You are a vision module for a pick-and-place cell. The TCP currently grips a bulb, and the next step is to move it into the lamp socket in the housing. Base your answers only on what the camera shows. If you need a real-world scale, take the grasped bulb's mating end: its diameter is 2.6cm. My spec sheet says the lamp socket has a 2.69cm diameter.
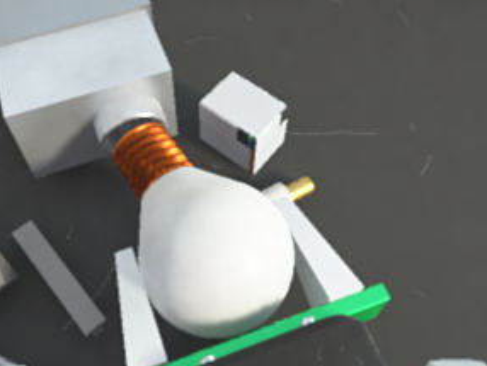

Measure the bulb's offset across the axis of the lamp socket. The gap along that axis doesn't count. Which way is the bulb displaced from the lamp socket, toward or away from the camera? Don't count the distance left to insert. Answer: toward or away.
toward

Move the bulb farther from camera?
Yes

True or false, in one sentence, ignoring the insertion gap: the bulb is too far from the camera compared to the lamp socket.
False, it is not too far from the camera.

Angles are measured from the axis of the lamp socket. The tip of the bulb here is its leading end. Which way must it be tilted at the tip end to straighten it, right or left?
right

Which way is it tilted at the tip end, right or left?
left

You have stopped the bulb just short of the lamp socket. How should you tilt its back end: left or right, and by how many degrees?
Left, 12.8°
